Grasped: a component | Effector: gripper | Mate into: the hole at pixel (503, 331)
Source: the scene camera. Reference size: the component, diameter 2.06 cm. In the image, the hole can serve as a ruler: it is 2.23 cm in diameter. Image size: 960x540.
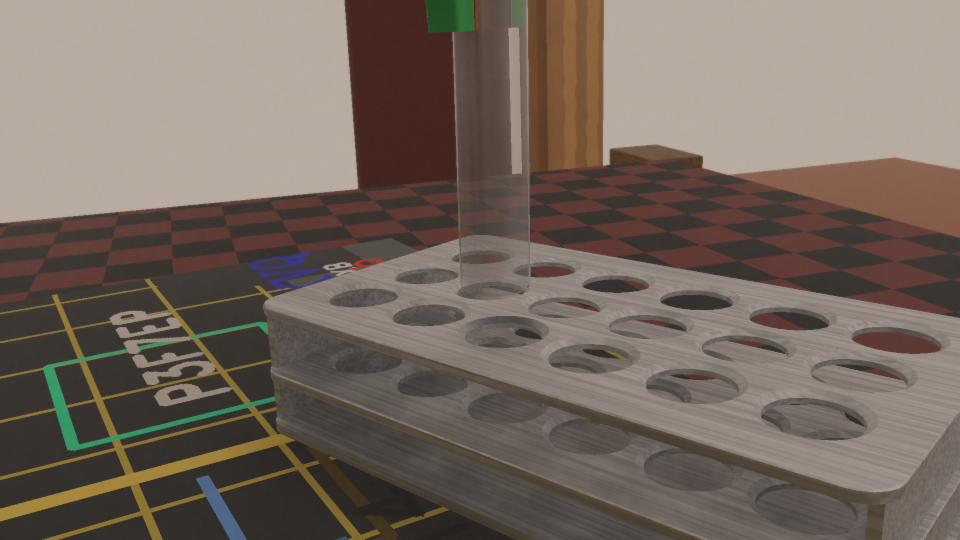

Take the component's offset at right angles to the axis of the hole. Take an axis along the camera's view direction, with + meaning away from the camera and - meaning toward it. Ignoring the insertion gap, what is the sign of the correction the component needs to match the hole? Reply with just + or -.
-

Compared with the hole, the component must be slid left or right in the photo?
Right
